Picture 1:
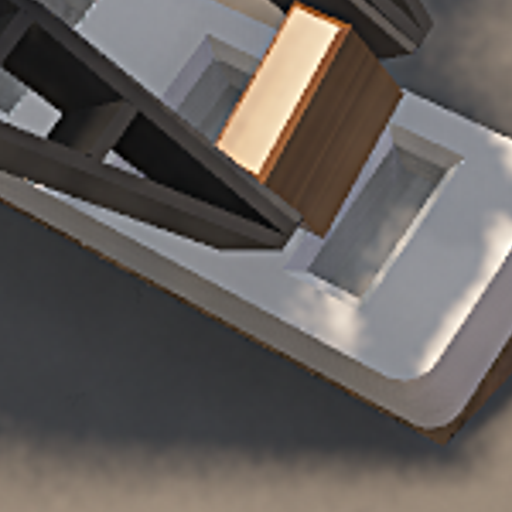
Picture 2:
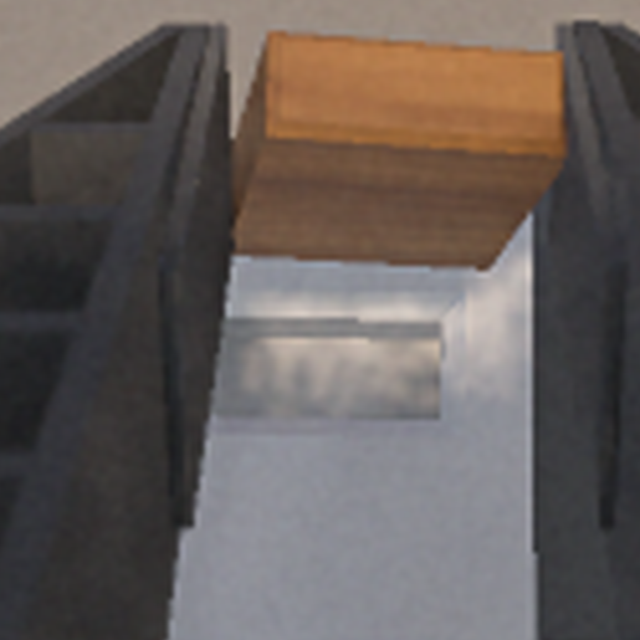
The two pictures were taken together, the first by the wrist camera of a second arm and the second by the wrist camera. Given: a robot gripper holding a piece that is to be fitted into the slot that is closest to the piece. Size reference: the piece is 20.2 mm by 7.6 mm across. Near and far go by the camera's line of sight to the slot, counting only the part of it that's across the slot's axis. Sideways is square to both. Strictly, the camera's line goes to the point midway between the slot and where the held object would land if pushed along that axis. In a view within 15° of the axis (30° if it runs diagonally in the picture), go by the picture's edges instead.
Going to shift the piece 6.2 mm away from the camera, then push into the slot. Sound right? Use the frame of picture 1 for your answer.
Not yet. Swing the piece's back end 7 degrees right and 9 degrees away from the camera, pivoting on its leading end. Then make that move, and slide it straight in.
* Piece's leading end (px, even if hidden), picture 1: [340, 155]
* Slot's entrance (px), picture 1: [373, 213]
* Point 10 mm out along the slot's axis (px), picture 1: [356, 178]
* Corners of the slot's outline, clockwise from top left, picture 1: [390, 136], [445, 163], [356, 293], [302, 264]
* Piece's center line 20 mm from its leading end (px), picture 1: [289, 103]
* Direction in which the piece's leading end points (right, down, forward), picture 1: [0.26, 0.26, 0.93]
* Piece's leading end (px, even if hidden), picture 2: [356, 220]
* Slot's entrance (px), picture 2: [317, 362]
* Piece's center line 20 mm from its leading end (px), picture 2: [408, 116]
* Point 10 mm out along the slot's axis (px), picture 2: [313, 334]
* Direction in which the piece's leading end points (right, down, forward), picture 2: [-0.18, 0.36, 0.92]
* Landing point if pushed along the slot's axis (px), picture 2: [361, 308]
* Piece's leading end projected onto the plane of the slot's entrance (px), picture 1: [388, 251]
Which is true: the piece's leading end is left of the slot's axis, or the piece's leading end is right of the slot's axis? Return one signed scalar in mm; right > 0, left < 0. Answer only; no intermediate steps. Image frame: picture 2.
+3.8
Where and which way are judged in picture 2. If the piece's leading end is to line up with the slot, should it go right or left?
Left
